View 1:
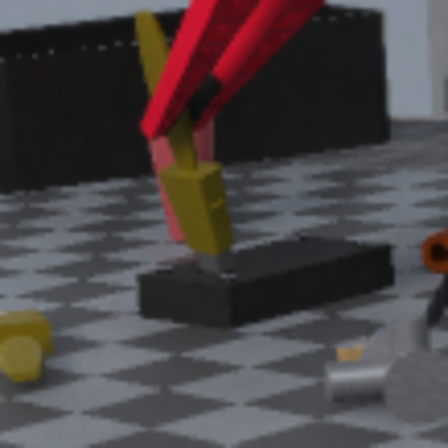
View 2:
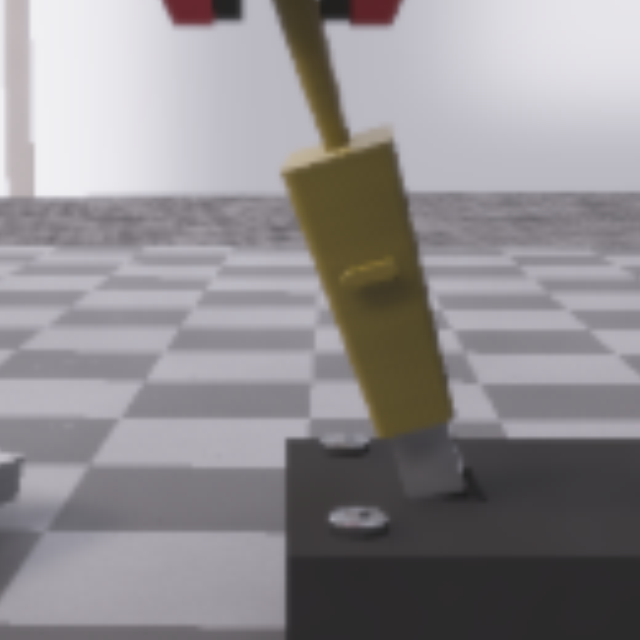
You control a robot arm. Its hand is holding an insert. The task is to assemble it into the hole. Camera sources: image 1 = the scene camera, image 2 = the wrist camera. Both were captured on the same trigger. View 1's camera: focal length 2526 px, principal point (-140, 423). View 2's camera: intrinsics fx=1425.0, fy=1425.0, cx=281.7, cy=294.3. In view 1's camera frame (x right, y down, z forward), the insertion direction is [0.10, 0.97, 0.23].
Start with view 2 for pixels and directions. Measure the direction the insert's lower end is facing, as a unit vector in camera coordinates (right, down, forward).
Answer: [0.28, 0.94, 0.16]
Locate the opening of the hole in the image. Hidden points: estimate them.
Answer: (445, 483)
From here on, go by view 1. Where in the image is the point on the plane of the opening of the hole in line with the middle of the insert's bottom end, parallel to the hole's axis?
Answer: (217, 271)
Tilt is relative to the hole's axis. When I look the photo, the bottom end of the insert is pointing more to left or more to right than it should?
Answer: right
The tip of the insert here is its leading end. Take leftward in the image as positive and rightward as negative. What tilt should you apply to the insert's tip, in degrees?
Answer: 10.9°
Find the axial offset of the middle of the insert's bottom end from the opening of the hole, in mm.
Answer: 1.0
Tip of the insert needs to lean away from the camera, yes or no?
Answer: No
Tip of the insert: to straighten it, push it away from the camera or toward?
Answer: Toward
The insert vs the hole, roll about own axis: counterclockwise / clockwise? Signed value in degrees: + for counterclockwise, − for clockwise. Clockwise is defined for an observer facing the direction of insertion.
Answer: -3.8
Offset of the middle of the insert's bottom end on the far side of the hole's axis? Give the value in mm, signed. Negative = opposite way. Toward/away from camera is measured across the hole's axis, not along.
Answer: -2.5
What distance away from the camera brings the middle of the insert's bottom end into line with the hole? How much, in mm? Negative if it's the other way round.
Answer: 2.5
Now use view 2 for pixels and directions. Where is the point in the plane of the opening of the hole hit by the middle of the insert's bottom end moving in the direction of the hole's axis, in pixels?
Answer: (434, 490)
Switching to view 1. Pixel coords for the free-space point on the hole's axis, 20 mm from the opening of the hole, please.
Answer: (209, 195)
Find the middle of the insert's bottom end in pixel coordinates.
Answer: (217, 268)
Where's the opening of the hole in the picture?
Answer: (214, 270)
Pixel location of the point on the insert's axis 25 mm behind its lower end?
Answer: (192, 182)
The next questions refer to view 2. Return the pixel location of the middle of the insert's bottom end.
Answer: (434, 479)
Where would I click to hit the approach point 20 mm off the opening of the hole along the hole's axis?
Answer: (449, 248)
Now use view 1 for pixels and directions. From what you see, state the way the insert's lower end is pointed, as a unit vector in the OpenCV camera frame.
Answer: [0.31, 0.86, 0.40]
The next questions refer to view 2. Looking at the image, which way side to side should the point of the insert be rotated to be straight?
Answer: Left
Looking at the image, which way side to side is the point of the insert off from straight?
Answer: Right
